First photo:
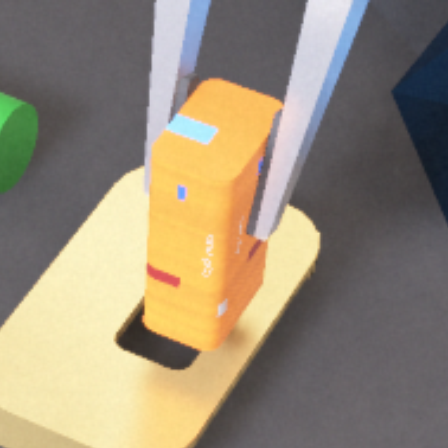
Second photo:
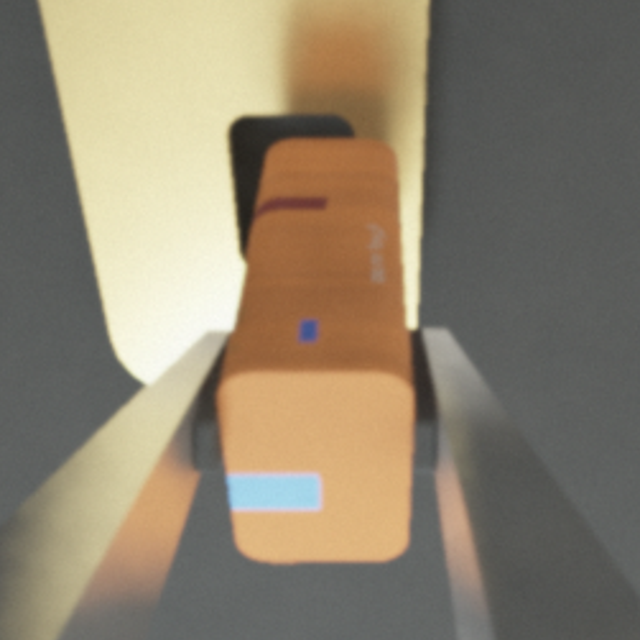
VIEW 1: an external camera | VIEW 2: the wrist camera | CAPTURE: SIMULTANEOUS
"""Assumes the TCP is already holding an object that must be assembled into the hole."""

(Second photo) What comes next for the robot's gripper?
Shift the object 6.8 mm to the left and 1.3 mm away from the viewer. Then push it straight in.
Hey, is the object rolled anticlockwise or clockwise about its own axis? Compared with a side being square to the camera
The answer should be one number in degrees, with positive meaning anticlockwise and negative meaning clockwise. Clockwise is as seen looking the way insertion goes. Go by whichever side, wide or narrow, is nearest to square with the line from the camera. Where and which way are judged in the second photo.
4.2
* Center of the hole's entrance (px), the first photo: (175, 318)
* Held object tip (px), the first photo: (204, 299)
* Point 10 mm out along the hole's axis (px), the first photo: (177, 288)
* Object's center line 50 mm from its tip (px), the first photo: (218, 129)
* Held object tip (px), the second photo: (334, 225)
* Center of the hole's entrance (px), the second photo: (293, 197)
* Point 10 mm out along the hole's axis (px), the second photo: (289, 230)
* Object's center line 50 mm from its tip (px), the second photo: (319, 474)
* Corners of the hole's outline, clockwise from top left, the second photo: (223, 113), (354, 113), (356, 271), (239, 271)
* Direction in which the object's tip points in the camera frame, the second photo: [-0.01, -0.56, 0.83]
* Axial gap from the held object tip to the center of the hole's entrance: 9.4 mm
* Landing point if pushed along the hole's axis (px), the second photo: (335, 194)
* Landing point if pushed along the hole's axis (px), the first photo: (201, 327)
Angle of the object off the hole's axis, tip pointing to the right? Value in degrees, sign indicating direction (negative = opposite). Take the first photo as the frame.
0.1
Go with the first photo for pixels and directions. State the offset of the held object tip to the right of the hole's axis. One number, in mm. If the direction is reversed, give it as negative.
6.6
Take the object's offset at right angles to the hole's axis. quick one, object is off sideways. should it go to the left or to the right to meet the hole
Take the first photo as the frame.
to the left
